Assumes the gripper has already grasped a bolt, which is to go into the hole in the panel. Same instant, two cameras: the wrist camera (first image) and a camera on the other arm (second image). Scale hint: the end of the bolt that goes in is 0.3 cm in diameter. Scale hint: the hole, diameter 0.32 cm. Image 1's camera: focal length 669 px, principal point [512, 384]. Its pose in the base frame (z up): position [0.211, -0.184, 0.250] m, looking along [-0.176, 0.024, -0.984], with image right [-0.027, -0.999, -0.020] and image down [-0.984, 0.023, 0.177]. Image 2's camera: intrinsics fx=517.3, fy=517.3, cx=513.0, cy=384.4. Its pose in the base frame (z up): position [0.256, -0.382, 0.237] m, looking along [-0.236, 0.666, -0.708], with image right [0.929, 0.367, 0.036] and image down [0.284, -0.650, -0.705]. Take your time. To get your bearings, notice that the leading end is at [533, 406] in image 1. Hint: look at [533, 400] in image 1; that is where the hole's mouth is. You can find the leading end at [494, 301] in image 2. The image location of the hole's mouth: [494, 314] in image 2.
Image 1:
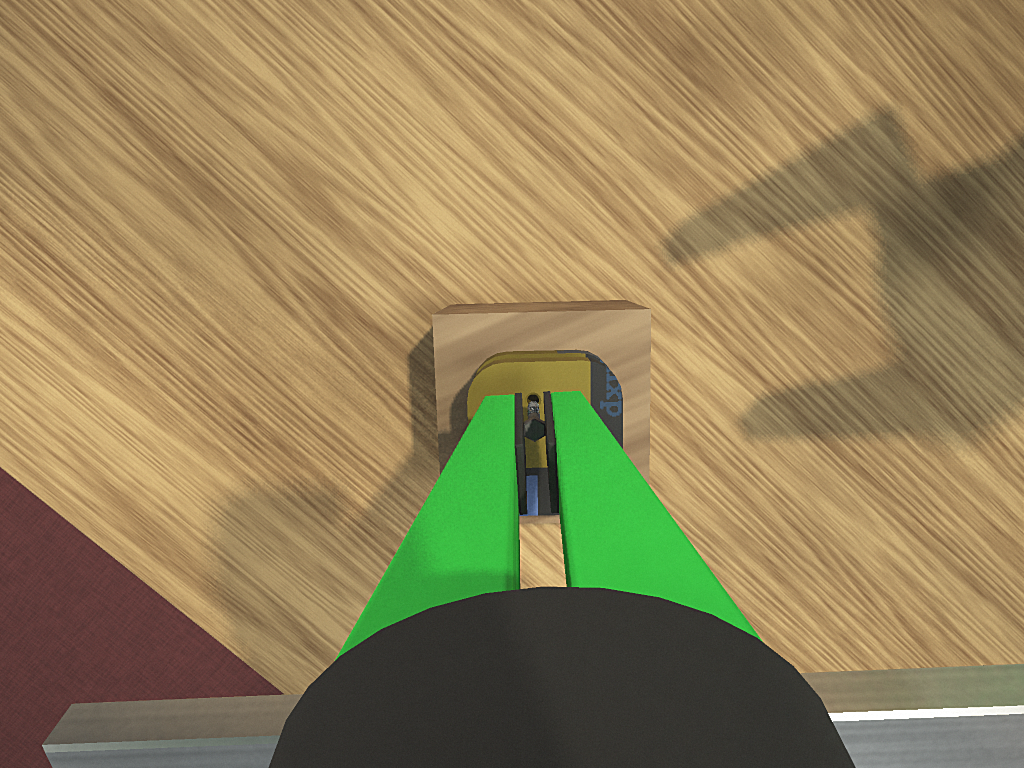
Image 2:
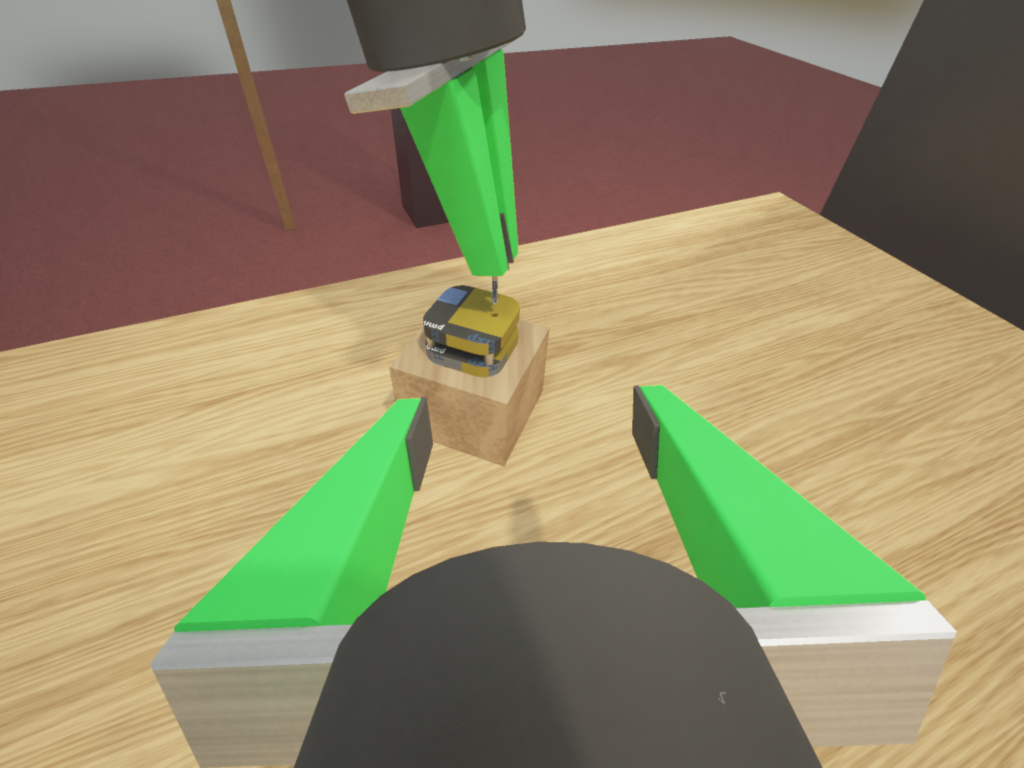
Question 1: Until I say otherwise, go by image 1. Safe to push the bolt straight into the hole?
Yes. It's lined up and straight, so push it straight in.
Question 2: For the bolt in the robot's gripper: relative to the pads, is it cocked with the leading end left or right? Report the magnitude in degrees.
0°
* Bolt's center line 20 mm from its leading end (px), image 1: [534, 425]
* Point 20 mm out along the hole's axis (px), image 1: [533, 417]
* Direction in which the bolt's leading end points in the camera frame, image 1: [0.02, -0.18, 0.98]
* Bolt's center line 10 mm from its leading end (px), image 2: [494, 285]
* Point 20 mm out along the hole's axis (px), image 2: [494, 281]
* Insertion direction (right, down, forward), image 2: [-0.04, 0.71, 0.71]
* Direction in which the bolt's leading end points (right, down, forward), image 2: [-0.04, 0.71, 0.71]
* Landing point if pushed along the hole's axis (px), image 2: [494, 314]
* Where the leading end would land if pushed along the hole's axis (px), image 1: [532, 400]
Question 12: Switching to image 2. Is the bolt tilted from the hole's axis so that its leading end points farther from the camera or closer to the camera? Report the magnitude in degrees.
0°
